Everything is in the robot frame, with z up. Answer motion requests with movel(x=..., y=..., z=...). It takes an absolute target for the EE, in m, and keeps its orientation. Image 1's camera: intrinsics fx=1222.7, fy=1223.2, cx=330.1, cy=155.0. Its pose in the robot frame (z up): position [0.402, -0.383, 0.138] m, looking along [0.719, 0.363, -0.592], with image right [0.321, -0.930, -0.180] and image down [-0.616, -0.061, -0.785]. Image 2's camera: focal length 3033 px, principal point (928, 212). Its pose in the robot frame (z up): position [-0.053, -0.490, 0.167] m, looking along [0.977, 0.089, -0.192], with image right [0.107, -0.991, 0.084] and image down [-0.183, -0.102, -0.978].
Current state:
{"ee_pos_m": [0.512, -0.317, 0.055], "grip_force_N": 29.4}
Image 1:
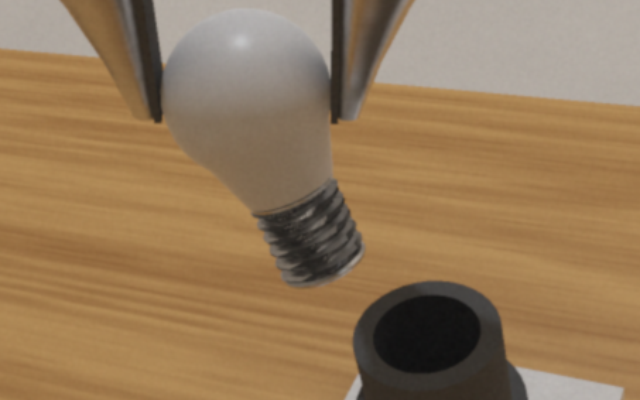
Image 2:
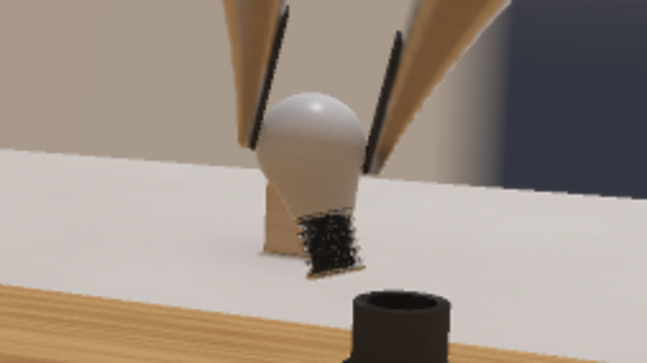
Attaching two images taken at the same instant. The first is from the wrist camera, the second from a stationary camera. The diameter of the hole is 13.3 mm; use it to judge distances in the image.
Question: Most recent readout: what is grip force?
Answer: 29.4 N
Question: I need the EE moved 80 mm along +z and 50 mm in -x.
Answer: movel(x=0.462, y=-0.317, z=0.135)
